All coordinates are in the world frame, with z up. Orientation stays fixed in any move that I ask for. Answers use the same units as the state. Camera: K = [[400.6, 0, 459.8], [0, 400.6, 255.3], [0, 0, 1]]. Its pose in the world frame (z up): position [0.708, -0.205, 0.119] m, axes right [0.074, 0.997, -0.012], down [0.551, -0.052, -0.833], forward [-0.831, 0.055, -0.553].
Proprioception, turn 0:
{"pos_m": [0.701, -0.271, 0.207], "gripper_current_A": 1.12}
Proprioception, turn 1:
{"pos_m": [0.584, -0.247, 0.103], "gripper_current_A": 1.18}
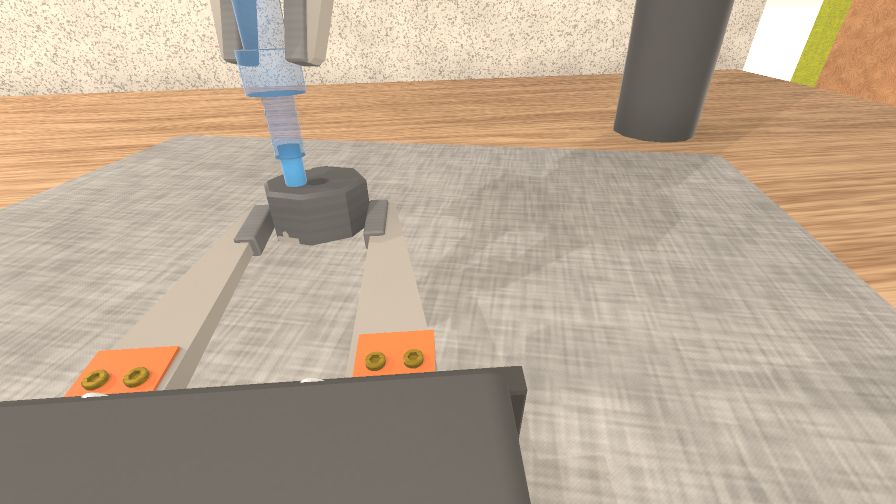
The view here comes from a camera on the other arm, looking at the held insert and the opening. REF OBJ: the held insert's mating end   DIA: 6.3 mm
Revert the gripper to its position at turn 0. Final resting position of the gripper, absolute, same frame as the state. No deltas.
[0.701, -0.271, 0.207]
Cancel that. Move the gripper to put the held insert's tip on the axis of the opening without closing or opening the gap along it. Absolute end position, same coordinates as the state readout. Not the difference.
[0.582, -0.241, 0.103]
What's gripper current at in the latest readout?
1.18 A
